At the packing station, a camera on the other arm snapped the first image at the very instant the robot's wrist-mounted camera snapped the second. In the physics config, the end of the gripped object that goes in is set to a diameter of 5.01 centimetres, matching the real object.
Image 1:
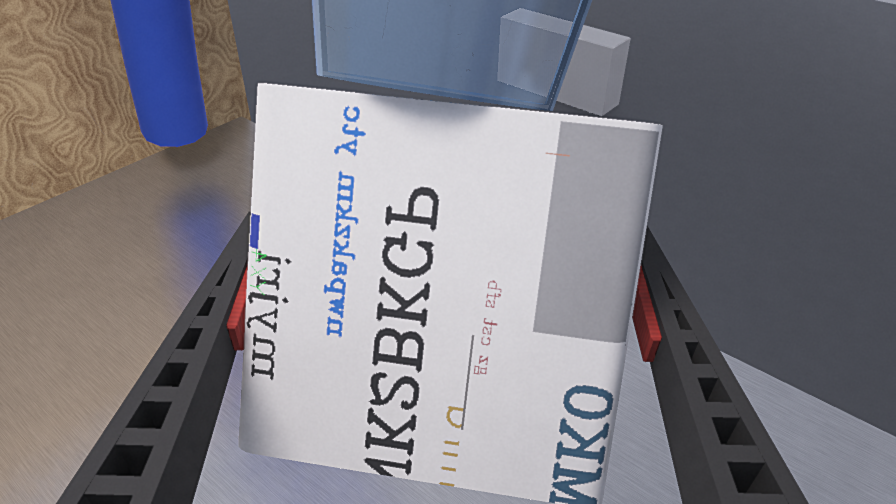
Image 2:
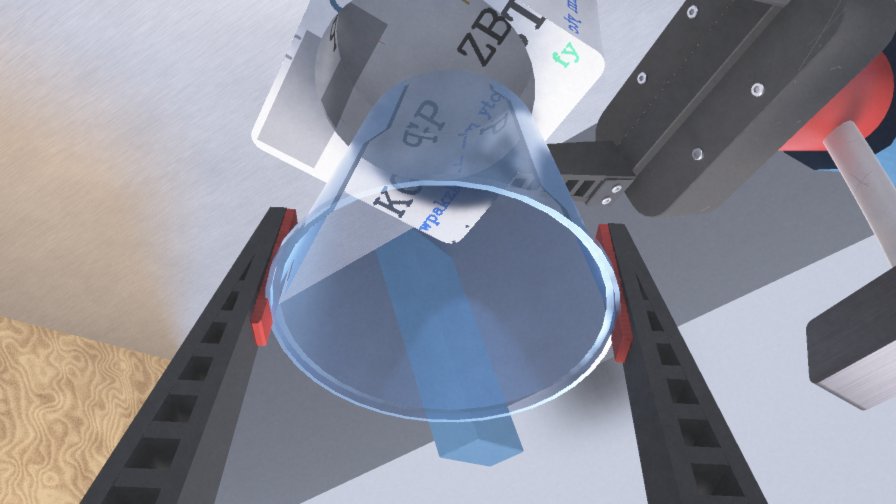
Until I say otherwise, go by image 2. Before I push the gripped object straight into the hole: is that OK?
No. Tilt the gripped object's tail end 4 degrees left, pivoting on its leading end. Shift the gripped object 0.0107 m left and 0.0152 m towards the camera. Then slide it straight in.

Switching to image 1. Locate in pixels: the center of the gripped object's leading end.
x=435, y=92

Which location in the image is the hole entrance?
x=490, y=113

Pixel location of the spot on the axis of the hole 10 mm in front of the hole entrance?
x=495, y=69

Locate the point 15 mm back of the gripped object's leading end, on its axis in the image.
x=446, y=19

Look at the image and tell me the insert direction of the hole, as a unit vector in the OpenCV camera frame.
[-0.11, 0.98, 0.18]

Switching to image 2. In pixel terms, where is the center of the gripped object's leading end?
x=450, y=152

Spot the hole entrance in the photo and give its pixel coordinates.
x=423, y=91

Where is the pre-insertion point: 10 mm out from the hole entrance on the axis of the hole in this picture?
x=418, y=111

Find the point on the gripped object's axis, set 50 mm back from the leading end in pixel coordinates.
x=444, y=278

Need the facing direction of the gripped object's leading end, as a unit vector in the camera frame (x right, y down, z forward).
[0.03, -0.67, 0.74]

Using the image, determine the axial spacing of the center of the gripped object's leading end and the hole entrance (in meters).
0.0026 m

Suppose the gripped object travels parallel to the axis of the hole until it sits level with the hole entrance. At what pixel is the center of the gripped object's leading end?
x=451, y=147

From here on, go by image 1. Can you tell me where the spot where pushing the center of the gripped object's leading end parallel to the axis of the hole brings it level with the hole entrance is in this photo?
x=434, y=104
